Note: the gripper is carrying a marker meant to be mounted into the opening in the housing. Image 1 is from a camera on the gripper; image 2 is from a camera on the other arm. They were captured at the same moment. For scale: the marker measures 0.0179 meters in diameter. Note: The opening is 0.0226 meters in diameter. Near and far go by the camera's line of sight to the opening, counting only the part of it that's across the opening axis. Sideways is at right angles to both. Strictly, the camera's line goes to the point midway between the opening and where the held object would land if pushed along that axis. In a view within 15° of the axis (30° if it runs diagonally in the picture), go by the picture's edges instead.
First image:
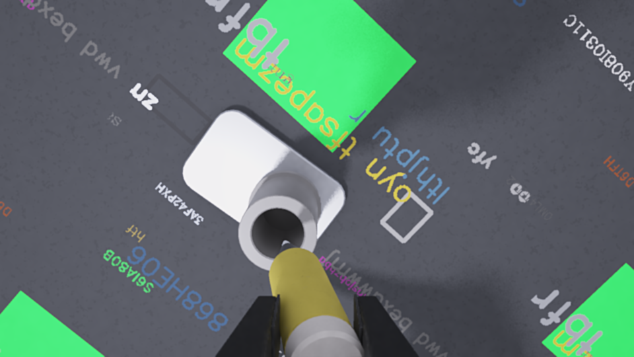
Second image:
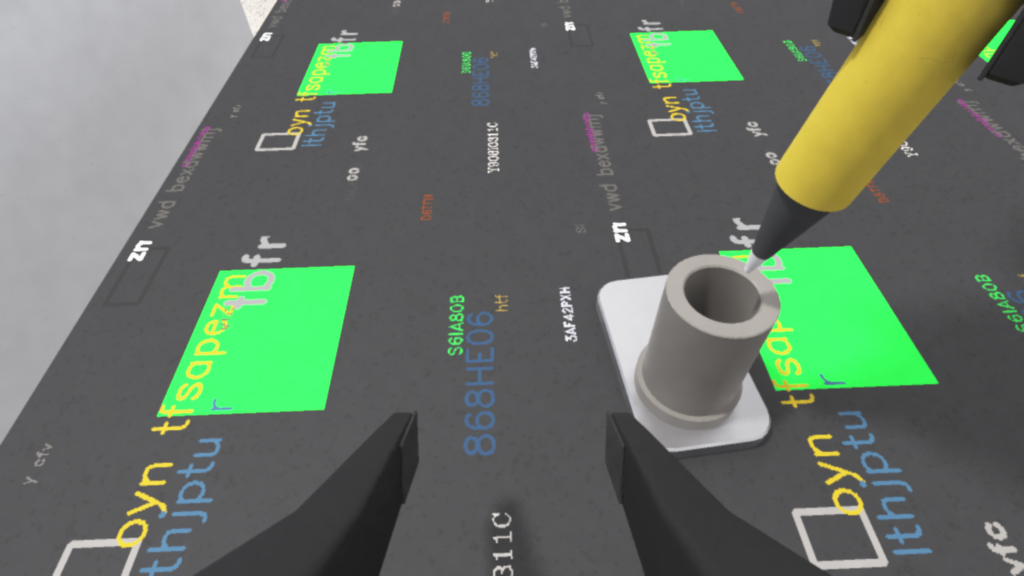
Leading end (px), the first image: (285, 242)
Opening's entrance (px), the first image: (277, 234)
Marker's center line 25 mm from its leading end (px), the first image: (292, 264)
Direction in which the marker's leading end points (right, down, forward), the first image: [-0.16, -0.18, 0.97]
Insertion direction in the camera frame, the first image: [0.00, -0.18, 0.98]
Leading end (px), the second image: (747, 270)
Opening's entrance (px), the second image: (722, 292)
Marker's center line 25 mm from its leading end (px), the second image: (793, 210)
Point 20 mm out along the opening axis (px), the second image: (742, 245)
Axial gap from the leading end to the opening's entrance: 13 mm
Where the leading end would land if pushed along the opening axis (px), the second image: (734, 299)
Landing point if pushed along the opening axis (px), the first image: (287, 233)
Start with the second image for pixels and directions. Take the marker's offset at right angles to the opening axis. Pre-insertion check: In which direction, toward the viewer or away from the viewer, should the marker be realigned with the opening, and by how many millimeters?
Away from the viewer, 1 mm
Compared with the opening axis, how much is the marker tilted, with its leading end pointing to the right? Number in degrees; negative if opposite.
-9
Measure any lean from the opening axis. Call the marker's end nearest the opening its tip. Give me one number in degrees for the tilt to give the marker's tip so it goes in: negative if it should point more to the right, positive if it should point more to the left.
-9°
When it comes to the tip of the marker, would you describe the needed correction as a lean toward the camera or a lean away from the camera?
Toward
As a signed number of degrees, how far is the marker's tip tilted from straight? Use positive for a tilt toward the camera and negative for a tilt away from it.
-3°
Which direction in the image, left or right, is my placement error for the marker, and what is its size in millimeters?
Right, 4 mm
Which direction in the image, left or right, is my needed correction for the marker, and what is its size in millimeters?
Left, 4 mm
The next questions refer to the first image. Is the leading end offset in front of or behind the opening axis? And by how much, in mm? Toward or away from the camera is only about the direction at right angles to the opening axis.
1 mm in front
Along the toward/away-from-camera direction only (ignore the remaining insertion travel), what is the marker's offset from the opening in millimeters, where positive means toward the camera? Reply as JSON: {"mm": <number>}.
{"mm": 1}
